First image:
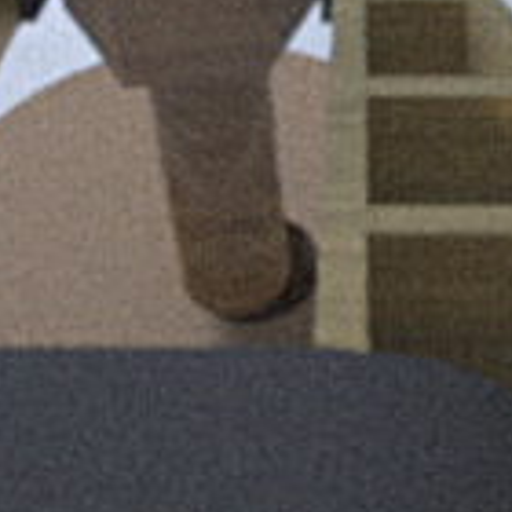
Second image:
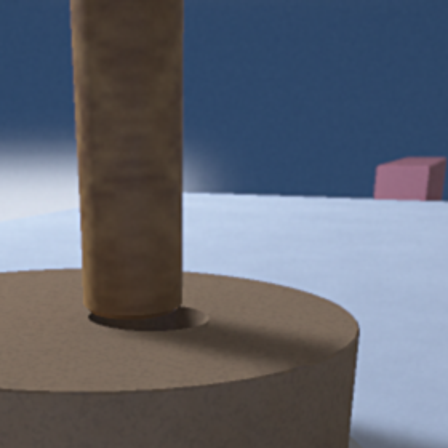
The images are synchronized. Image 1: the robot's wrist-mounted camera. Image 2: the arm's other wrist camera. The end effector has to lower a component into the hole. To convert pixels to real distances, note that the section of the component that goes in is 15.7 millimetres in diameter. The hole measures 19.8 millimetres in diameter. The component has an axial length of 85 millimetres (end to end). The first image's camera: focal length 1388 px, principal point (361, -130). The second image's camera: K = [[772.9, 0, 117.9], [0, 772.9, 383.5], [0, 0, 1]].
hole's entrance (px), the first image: (254, 266)
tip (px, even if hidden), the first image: (235, 271)
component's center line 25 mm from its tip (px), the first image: (219, 159)
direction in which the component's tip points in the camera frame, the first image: [0.03, 0.77, 0.63]
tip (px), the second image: (133, 307)
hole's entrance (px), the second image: (148, 316)
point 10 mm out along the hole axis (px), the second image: (149, 254)
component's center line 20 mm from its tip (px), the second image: (130, 178)
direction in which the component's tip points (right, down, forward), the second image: [0.03, 0.94, 0.35]
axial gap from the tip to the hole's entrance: 2.0 mm
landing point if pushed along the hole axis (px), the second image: (133, 319)
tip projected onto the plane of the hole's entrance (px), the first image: (235, 279)
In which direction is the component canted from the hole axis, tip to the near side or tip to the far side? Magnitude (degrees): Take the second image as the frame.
3° to the far side
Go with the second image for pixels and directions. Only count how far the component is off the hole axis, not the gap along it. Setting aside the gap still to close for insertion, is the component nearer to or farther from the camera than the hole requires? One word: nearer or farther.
nearer
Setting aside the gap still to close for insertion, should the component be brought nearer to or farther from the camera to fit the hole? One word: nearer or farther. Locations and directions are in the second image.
farther
